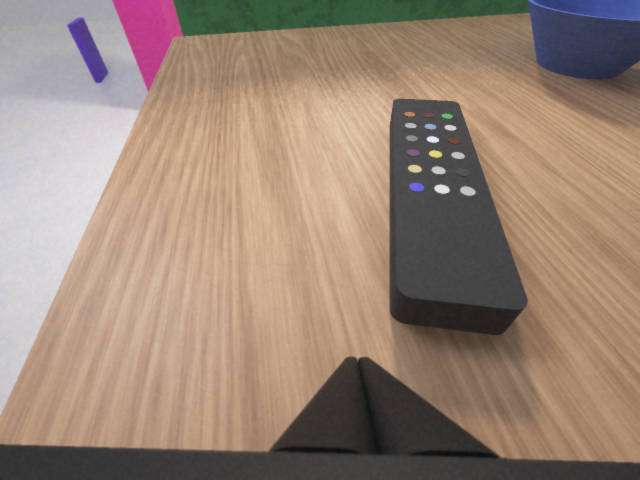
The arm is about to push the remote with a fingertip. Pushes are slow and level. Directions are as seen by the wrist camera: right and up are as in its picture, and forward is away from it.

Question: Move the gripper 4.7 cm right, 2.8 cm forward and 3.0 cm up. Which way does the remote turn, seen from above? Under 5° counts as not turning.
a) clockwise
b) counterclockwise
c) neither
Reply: b

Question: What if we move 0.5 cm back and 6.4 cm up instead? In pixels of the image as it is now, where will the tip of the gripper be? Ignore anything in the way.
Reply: [359, 171]

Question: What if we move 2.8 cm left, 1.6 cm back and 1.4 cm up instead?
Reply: [268, 336]
